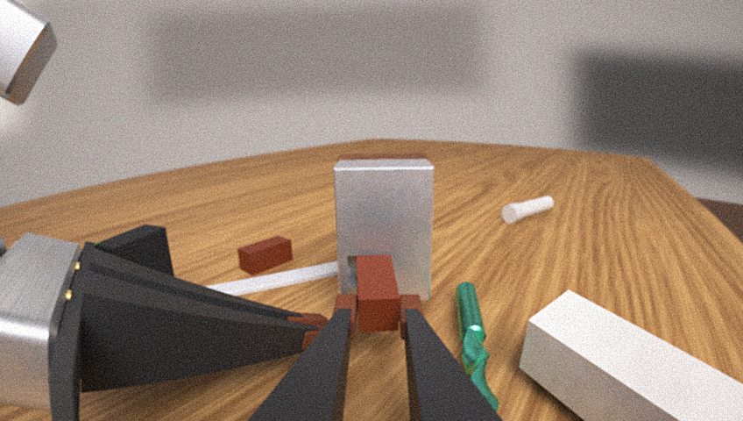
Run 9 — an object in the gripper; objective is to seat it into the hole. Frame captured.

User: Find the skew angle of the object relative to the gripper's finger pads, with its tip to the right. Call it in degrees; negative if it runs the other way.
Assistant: -4

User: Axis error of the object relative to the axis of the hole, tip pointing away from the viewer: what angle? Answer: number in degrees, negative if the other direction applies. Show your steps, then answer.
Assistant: Tip at (373, 269)
30 mm back along its center line: (377, 304)
If it were straight, that would be at (372, 297)
The difference has a component of 6.2 px away from the viewer
At about 2.02 px/mm, that's 6.2 / 2.02 = 3.1 mm
Its rear end leans asin(3.1 / 30) = 6° that way, so its tip points toward the viewer
Final answer: -6

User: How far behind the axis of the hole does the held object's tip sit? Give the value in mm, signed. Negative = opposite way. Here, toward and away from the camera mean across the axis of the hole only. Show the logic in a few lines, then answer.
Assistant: Tip at (373, 269), hole at (365, 271)
Gap along the axis ≈ 1.7 mm
Pushed straight in, it lands at (373, 268)
Its miss has a component of 3.5 px toward the viewer
Scale that way ≈ 1.79 px/mm
Offset = 3.5 / 1.79 = 2.0 mm
Final answer: -2.0

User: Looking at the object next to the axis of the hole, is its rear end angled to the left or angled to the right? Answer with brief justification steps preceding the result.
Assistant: Tip at (373, 269)
30 mm back along its center line: (377, 304)
If it were straight, that would be at (372, 297)
The difference has a component of 5.7 px to the right
At about 2.32 px/mm, that's 5.7 / 2.32 = 2.5 mm
Its rear end leans asin(2.5 / 30) = 5° that way, so its tip points to the left
Final answer: right

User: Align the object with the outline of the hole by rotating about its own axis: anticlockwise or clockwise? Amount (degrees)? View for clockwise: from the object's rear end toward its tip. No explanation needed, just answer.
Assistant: anticlockwise, 1°
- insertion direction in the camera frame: [0.04, -0.24, 0.97]
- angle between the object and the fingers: 8°
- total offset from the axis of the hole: 4.4 mm
